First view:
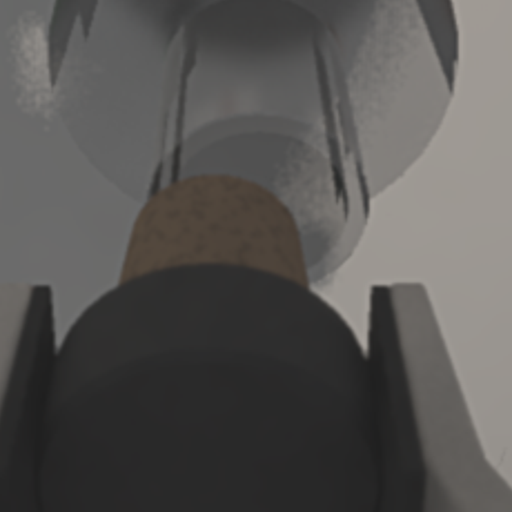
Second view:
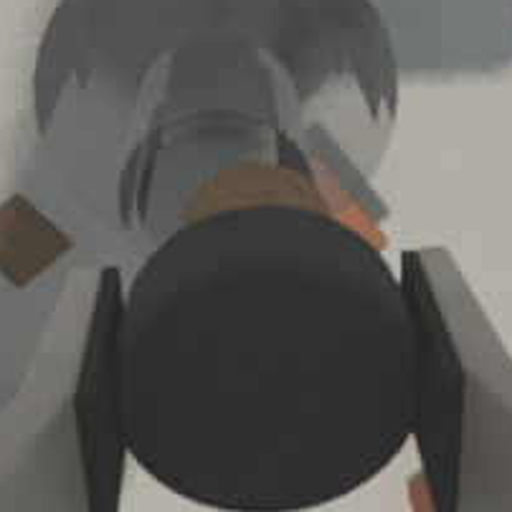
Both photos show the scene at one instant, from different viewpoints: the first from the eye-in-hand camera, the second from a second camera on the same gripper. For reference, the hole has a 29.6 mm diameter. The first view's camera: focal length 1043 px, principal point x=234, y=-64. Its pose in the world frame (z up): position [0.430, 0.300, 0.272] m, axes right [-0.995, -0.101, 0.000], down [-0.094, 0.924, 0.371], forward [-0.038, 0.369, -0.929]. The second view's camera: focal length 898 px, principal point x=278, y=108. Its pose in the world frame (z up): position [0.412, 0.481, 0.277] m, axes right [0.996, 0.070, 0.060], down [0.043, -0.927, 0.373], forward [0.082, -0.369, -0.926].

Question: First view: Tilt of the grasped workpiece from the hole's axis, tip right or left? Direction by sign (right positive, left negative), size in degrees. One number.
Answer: 0

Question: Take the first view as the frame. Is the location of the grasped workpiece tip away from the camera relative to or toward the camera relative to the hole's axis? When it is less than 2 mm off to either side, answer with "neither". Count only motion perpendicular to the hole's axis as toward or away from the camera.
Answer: neither

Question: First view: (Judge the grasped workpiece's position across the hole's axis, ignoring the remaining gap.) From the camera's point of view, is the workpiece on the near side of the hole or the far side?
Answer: The near side.
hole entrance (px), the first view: x=258, y=209
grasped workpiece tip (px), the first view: x=215, y=246
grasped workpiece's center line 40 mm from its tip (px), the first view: x=209, y=464
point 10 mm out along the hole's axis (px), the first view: x=259, y=248
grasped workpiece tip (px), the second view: x=257, y=230
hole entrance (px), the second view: x=217, y=200
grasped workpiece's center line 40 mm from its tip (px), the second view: x=268, y=380
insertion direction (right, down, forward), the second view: [-0.06, -0.37, 0.93]
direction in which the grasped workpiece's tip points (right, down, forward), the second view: [-0.06, -0.37, 0.93]
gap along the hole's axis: 10.5 mm
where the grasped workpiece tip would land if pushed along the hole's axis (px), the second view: x=254, y=202
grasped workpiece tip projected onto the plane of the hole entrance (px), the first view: x=216, y=204
